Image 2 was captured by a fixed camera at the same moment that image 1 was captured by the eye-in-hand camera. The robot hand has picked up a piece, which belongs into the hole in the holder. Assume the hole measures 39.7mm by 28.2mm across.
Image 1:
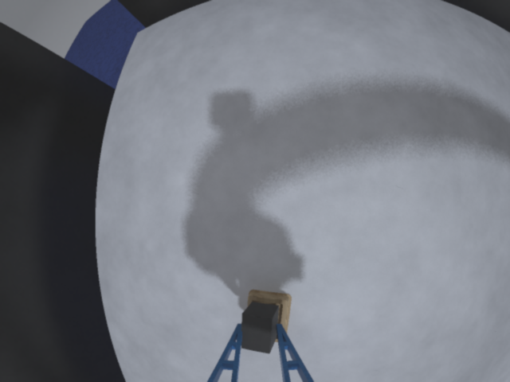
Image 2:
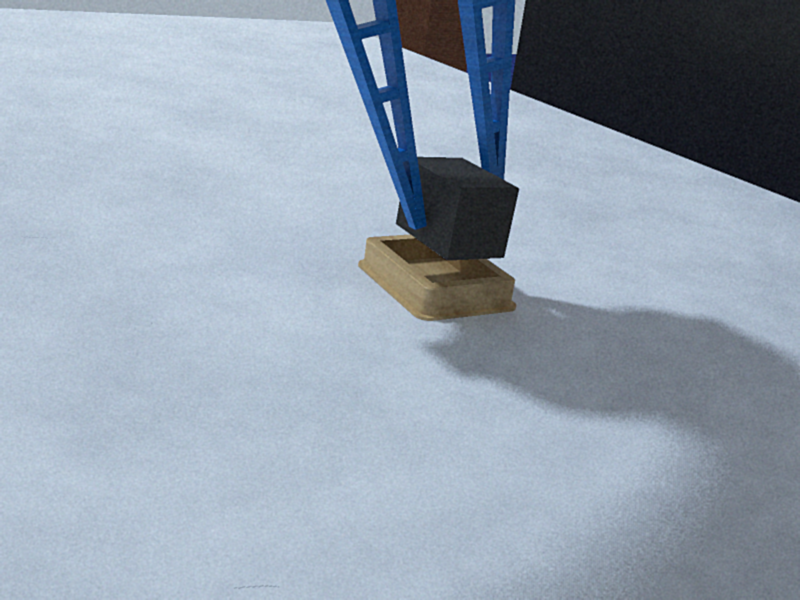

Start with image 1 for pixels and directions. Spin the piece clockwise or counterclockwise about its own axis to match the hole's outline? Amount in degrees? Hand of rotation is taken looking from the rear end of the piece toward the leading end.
clockwise, 2°
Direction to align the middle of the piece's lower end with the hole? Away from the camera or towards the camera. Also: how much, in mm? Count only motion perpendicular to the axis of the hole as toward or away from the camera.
away, 4.8 mm
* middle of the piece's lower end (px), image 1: (264, 320)
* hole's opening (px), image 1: (265, 320)
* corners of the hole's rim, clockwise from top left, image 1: (252, 300), (283, 304), (278, 339), (249, 334)
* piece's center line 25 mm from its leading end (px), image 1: (256, 334)
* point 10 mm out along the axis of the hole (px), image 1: (263, 325)
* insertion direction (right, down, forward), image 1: [0.25, 0.11, 0.96]
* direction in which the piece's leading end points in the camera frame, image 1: [0.30, 0.11, 0.95]
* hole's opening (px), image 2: (438, 258)
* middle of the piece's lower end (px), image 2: (448, 241)
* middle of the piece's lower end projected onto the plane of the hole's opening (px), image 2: (445, 263)
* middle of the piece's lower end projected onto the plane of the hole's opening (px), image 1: (266, 316)
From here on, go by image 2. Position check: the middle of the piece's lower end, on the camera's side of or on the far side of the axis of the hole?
camera's side
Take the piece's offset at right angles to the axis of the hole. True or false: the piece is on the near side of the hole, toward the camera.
True
